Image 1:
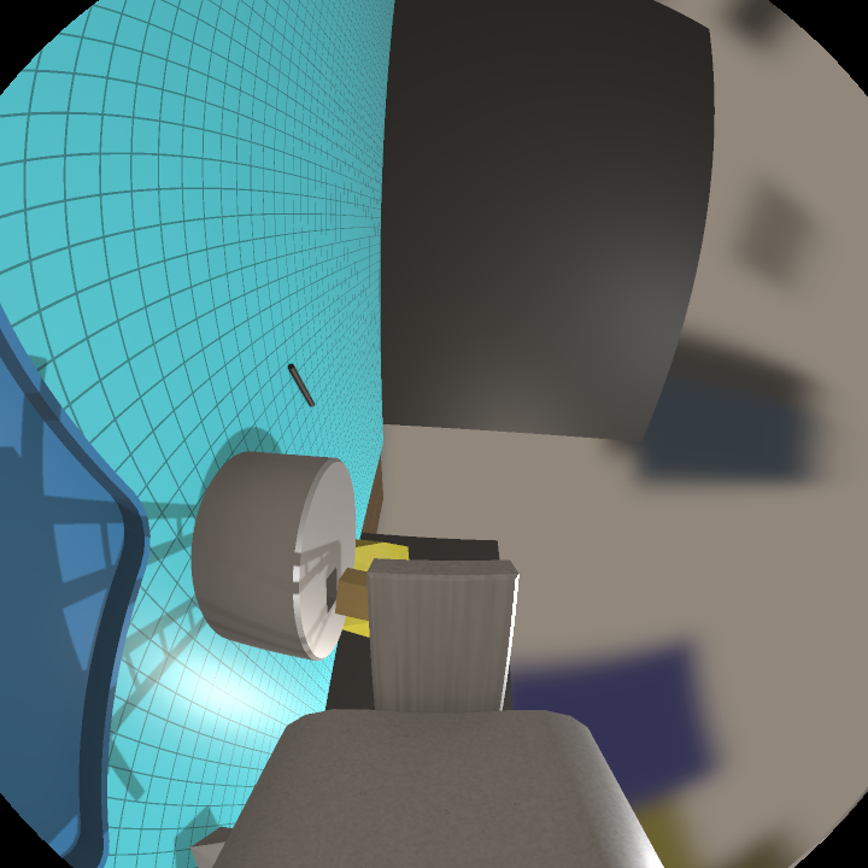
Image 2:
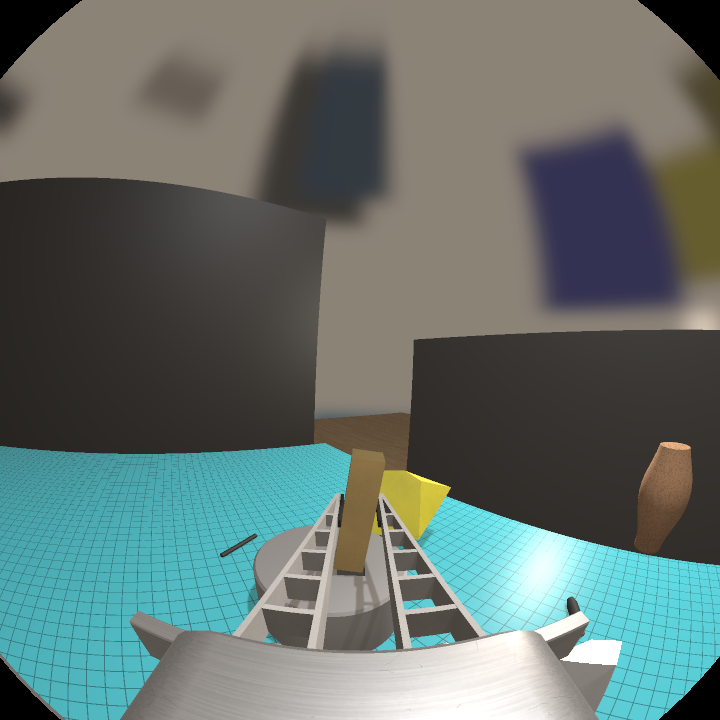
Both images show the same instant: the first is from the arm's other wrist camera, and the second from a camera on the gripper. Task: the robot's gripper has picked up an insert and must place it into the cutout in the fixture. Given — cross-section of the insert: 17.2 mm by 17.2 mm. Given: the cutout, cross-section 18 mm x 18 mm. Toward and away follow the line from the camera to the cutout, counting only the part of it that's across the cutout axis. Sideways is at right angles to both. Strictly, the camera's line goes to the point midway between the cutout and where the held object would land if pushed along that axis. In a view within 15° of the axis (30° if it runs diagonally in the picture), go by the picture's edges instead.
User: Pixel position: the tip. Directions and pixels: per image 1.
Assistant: (341, 589)

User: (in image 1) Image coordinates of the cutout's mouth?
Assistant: (331, 589)

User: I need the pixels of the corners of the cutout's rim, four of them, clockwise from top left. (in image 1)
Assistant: (336, 566), (337, 598), (327, 613), (326, 579)

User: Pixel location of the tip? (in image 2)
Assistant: (348, 562)

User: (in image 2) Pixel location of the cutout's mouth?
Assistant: (350, 566)

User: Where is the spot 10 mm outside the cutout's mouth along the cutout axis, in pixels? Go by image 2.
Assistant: (350, 555)

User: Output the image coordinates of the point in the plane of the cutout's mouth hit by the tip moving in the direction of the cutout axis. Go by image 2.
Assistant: (348, 568)

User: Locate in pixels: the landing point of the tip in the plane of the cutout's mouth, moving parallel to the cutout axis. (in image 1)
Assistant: (330, 588)

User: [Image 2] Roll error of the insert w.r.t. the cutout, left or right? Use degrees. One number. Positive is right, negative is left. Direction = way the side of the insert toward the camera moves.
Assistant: 0

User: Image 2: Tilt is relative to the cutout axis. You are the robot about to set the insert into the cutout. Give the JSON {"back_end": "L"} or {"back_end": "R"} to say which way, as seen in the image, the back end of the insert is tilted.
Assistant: {"back_end": "R"}

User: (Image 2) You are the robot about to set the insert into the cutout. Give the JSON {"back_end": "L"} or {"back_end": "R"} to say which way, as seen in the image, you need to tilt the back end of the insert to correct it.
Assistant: {"back_end": "L"}

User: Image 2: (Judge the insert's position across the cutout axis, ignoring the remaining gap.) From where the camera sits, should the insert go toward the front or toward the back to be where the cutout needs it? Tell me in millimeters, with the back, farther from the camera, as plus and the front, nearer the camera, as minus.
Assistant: +1.9 mm

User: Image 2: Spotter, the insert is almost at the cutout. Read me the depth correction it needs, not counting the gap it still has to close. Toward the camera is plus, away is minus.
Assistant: -1.9 mm

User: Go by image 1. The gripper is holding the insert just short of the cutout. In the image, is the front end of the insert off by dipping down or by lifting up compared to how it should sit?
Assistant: up

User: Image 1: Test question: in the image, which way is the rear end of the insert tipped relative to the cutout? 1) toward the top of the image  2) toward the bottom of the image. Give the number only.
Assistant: 2

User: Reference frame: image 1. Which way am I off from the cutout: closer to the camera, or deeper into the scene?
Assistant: Closer to the camera.

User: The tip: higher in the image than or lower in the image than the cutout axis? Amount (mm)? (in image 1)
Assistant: Higher, 0.4 mm
